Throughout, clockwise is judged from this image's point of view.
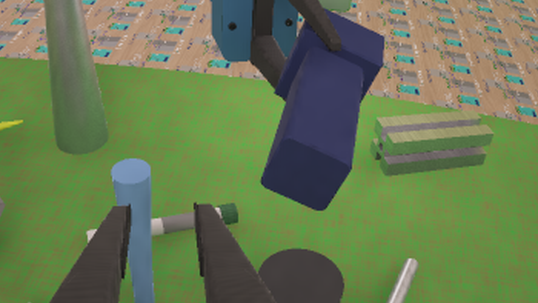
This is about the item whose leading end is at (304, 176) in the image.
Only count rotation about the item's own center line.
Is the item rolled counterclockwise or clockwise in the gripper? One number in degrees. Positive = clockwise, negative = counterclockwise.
17.2
